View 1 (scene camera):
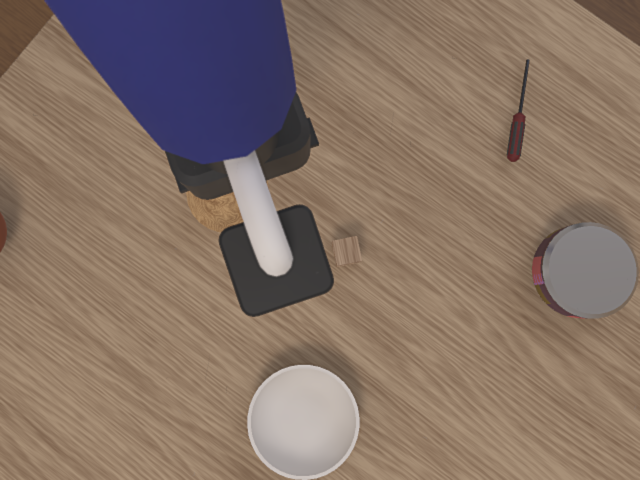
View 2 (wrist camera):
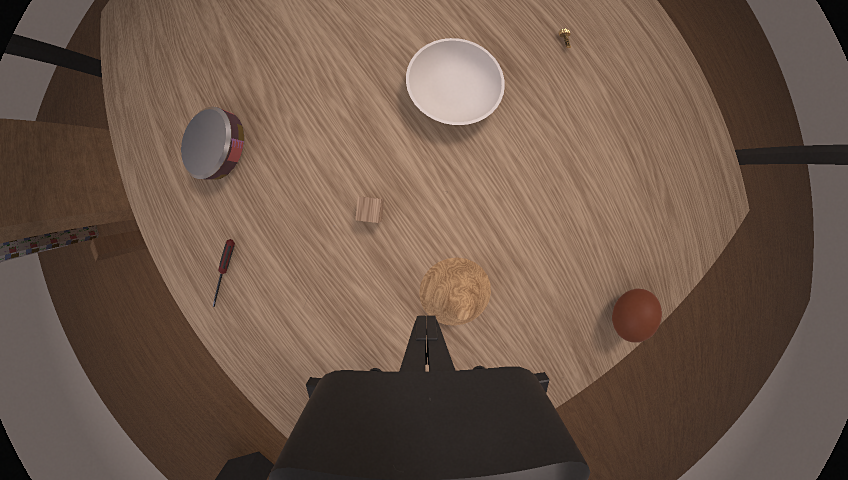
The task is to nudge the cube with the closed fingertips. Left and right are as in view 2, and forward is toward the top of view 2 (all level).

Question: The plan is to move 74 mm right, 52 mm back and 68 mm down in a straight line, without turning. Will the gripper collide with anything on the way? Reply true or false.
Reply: false
